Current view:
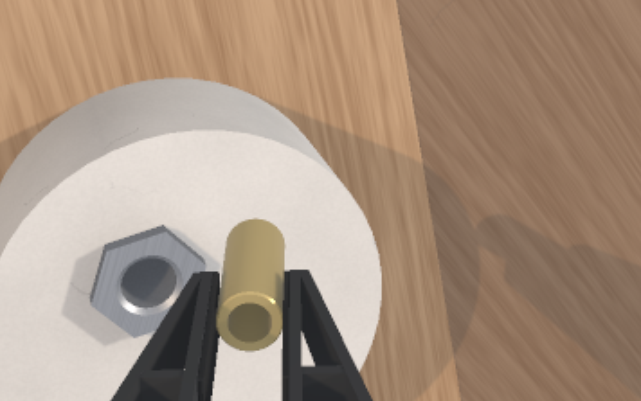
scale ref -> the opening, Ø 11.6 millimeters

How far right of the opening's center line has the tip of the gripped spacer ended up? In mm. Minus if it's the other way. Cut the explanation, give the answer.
21.4
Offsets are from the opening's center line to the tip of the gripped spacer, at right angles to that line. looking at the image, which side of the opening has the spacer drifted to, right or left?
right
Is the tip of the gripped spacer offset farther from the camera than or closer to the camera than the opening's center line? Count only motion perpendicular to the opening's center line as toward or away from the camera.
closer
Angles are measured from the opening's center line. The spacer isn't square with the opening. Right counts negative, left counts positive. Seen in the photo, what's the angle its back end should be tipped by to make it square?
-14.5°
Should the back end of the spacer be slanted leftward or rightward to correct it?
It should be slanted rightward.
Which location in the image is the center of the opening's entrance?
(149, 285)
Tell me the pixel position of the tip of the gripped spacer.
(255, 245)
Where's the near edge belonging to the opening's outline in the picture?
(140, 262)
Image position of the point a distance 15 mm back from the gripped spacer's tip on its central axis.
(252, 287)
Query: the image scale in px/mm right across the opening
4.9
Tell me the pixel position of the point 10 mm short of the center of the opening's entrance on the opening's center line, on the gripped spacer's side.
(156, 309)
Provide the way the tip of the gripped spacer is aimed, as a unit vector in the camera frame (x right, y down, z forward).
[-0.05, -0.28, 0.96]
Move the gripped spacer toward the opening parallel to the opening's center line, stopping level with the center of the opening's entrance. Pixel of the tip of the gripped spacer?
(218, 175)
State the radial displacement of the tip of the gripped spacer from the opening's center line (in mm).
27.5
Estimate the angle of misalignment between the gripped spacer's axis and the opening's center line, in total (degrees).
15.2
